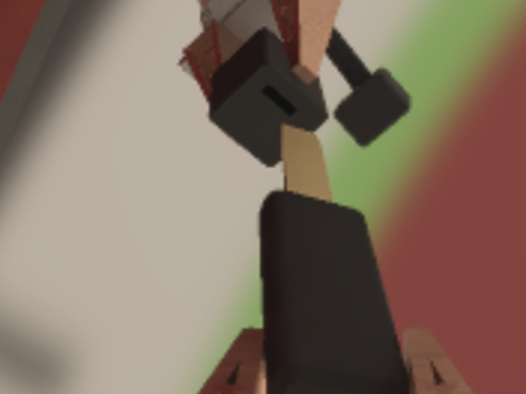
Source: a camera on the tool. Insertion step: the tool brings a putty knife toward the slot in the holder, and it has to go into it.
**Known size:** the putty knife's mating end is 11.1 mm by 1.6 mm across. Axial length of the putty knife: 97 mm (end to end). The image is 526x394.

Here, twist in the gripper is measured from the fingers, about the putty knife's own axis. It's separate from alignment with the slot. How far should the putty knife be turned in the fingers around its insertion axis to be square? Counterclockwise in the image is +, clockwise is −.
21°
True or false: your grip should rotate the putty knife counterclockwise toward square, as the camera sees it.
True
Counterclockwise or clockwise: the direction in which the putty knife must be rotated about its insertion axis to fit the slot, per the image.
clockwise
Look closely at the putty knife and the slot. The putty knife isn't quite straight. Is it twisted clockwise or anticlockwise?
anticlockwise
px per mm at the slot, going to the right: 3.2
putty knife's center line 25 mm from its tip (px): [305, 175]
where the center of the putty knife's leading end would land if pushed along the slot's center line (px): [292, 86]
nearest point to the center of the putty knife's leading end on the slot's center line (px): [284, 145]
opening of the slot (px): [279, 100]
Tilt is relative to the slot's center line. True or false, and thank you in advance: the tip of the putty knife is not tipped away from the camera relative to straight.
False
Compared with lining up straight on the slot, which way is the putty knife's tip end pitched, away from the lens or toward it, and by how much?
Away from the lens, 3°
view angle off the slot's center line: 27°
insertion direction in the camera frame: [-0.12, -0.51, 0.85]
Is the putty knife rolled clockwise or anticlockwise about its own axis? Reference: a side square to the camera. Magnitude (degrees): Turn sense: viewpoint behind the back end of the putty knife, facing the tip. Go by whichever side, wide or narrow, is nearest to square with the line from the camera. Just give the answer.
28° clockwise
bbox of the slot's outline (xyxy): [260, 83, 298, 116]
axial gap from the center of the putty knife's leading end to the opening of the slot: 2.78 cm
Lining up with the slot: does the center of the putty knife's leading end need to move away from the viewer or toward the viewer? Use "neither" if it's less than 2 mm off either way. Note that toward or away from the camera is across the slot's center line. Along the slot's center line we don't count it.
away
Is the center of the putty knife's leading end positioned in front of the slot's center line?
yes
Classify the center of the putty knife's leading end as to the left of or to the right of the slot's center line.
right
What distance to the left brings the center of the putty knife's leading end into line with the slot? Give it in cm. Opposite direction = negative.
0.45
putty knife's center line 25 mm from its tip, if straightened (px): [306, 180]
